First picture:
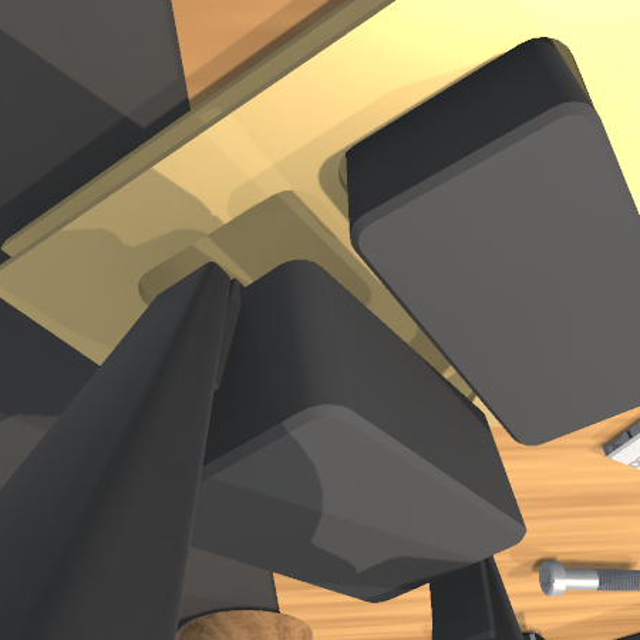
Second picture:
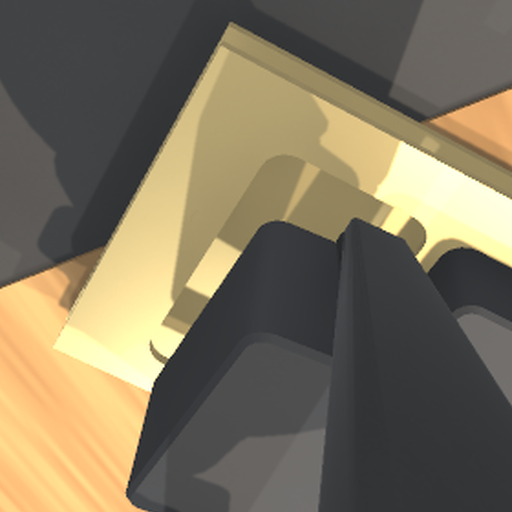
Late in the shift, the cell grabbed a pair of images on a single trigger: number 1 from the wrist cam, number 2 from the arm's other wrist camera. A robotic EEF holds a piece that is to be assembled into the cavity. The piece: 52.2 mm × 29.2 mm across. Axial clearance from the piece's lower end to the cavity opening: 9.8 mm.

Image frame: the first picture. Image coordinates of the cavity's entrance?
(325, 349)
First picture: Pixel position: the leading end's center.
(333, 393)
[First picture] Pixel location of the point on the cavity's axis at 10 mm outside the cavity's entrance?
(325, 397)
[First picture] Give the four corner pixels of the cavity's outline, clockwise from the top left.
(123, 286), (301, 177), (485, 399), (340, 460)
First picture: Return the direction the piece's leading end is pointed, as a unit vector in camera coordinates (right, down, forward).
[-0.20, -0.75, 0.63]
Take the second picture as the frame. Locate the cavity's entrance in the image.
(279, 296)
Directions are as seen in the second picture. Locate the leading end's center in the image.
(280, 338)
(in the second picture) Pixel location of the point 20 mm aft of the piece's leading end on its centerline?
(268, 445)
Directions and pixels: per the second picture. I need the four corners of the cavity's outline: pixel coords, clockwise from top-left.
(274, 145), (437, 229), (284, 420), (141, 354)
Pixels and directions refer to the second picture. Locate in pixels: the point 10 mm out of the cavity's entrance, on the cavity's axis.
(274, 334)
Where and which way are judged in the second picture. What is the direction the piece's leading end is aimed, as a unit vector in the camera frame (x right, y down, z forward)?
[0.10, -0.60, 0.80]
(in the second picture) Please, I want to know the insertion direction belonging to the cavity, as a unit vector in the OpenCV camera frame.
[0.10, -0.46, 0.88]
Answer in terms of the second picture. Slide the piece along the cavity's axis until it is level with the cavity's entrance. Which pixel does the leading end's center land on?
(285, 299)
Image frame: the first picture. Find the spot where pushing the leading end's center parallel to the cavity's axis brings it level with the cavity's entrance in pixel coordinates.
(332, 346)
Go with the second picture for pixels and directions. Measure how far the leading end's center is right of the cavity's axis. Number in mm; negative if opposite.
1
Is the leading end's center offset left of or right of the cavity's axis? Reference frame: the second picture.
right
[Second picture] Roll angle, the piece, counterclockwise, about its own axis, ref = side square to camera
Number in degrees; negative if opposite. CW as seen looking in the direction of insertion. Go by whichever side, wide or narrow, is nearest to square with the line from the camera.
-22
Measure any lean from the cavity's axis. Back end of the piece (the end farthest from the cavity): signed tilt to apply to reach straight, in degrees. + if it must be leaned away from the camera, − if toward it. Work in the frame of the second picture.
-9°
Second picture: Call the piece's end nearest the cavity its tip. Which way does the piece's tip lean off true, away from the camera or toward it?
Toward
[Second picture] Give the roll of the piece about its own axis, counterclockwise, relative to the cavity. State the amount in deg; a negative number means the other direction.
2
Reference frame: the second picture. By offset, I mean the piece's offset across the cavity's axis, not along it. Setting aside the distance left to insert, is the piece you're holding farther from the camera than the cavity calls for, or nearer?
Farther
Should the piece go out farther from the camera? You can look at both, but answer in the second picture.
No
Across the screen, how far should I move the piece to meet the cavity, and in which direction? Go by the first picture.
1 mm to the left
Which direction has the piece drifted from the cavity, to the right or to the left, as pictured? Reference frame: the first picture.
It has drifted to the right.
